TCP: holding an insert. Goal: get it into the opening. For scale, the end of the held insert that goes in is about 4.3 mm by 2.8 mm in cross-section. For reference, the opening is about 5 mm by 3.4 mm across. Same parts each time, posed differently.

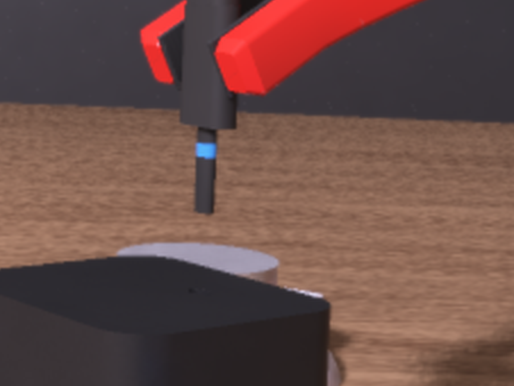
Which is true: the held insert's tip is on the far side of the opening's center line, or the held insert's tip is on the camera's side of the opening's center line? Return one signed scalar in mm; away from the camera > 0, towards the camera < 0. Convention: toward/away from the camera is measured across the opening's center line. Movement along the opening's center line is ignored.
0
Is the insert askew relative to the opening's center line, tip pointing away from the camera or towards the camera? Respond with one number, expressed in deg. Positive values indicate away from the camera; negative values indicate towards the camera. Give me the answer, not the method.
0
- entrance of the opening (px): (200, 291)

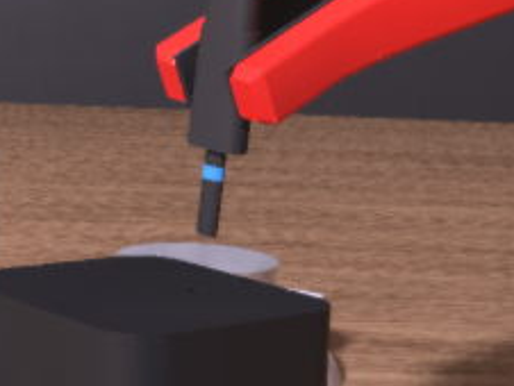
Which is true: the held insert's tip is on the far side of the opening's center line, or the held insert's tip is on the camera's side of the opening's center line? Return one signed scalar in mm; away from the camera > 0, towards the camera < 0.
-1
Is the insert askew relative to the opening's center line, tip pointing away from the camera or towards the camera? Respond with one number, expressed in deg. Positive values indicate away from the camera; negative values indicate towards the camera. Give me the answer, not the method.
2
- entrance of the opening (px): (200, 291)

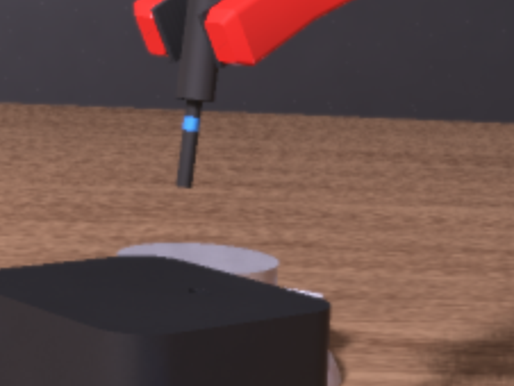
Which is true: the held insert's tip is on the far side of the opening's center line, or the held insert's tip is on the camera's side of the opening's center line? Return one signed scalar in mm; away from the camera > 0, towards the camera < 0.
-3
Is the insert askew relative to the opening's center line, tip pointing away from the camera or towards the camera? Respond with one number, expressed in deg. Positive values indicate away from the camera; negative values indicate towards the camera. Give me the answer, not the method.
-7
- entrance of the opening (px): (200, 291)

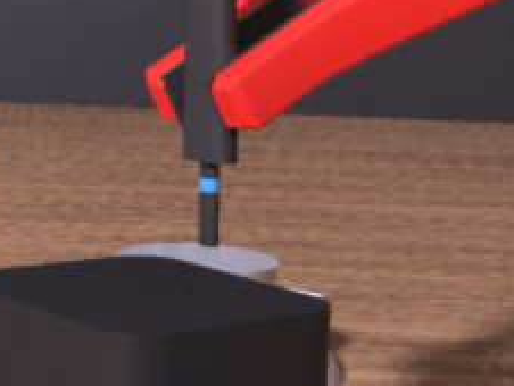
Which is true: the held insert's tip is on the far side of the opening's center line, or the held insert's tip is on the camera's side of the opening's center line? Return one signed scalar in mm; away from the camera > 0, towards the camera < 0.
8
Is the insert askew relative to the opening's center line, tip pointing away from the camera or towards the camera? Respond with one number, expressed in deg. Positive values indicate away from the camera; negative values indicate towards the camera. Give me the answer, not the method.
-2
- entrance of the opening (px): (200, 291)

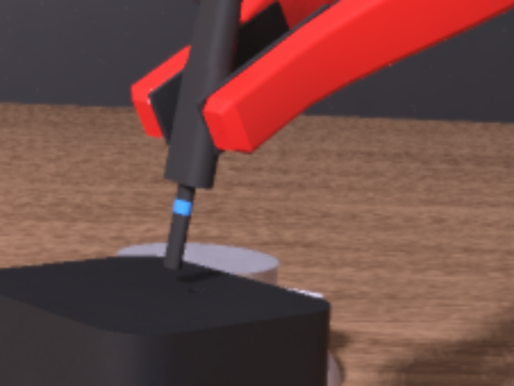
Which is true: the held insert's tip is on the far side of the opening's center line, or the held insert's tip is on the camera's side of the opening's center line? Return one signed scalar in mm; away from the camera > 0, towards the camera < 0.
5
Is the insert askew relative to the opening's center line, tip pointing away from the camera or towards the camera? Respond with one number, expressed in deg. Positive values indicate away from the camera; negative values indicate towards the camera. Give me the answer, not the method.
-4
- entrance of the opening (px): (200, 291)

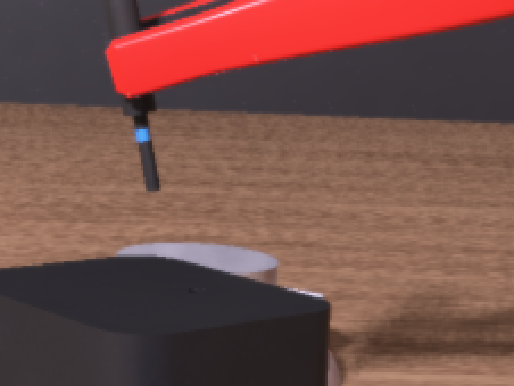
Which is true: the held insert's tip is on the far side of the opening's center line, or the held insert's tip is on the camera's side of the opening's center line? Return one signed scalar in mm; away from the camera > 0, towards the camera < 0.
29
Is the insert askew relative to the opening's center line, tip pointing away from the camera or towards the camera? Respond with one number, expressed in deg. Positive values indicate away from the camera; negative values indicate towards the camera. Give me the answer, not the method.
-3
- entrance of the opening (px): (200, 291)

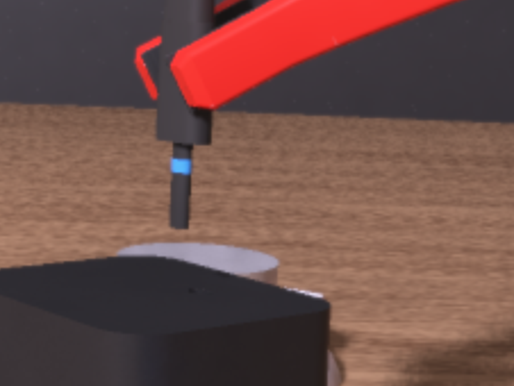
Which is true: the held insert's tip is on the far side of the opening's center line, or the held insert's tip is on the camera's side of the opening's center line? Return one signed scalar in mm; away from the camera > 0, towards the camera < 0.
2
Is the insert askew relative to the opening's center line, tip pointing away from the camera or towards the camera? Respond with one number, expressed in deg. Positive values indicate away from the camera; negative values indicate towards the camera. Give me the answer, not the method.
-2
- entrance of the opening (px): (200, 291)

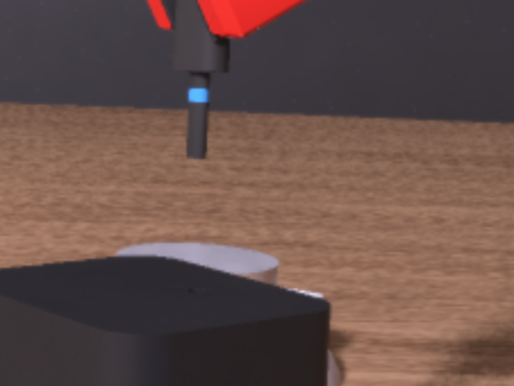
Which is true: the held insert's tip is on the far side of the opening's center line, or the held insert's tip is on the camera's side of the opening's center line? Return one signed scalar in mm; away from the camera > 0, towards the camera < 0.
0
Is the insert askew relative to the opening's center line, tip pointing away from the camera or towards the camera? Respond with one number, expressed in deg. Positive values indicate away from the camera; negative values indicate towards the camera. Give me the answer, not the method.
-4
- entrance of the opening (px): (200, 291)
